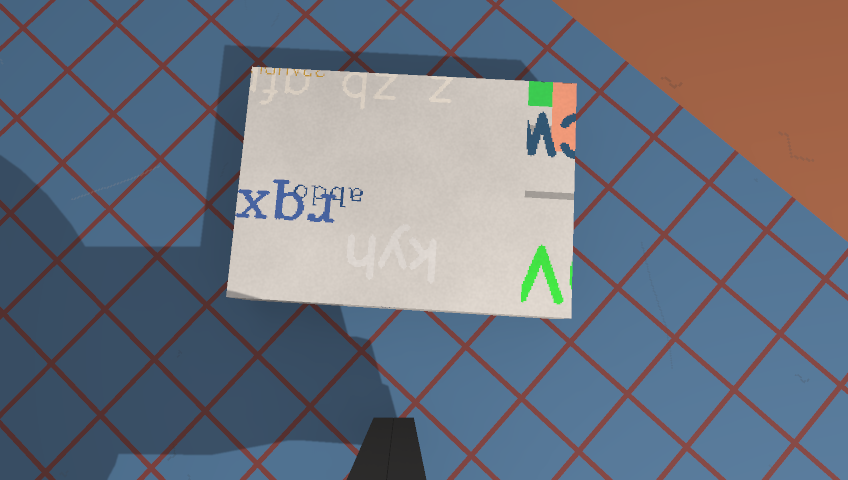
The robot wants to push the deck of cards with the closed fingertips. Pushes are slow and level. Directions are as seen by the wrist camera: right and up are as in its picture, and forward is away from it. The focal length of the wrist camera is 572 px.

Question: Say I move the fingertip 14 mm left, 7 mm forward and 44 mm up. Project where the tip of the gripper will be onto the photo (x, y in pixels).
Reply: (344, 266)

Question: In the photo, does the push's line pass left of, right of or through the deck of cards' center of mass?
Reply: Left of it

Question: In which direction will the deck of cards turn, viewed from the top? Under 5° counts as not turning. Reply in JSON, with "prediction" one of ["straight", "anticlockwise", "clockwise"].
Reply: {"prediction": "clockwise"}
